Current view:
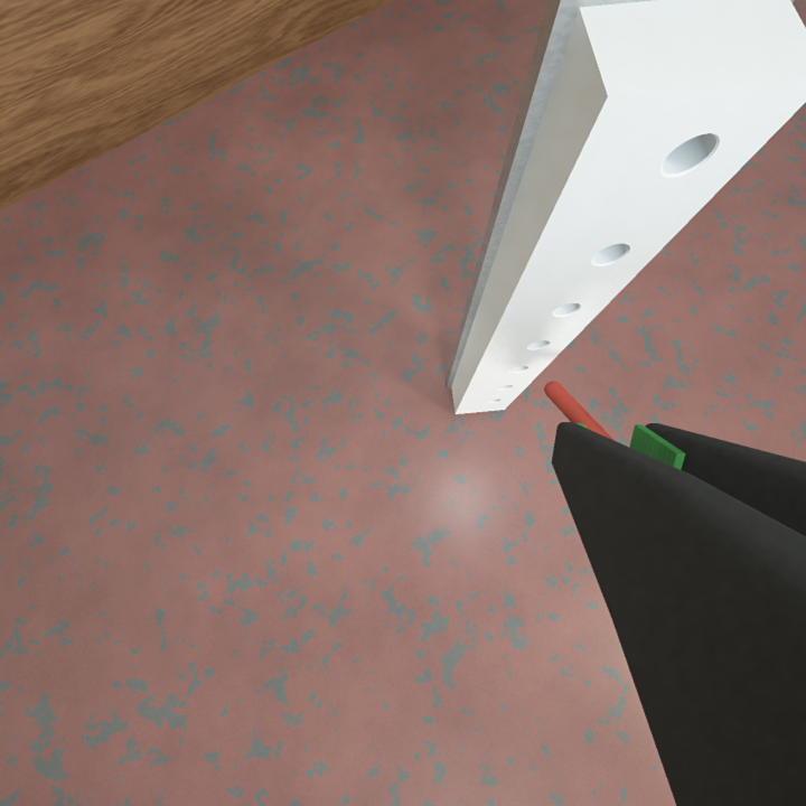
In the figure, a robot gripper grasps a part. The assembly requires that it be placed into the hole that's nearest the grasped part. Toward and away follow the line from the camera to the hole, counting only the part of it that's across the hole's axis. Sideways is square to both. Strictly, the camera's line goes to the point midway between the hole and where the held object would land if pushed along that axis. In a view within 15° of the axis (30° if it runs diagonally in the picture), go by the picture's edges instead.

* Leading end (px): [547, 383]
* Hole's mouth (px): [538, 345]
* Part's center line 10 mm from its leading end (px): [571, 409]
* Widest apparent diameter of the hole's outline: 22 px
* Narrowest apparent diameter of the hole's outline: 7 px
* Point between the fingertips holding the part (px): [603, 443]
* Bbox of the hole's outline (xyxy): [528, 340, 549, 349]
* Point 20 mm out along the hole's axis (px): [551, 410]
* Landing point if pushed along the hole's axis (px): [539, 344]
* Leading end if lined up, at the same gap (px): [546, 384]
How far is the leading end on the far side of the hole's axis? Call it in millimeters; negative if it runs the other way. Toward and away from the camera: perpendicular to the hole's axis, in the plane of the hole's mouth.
-0.2
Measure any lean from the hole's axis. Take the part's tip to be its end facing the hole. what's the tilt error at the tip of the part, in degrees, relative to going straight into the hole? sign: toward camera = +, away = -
-10°
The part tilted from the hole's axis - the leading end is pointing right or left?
Left
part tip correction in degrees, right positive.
27
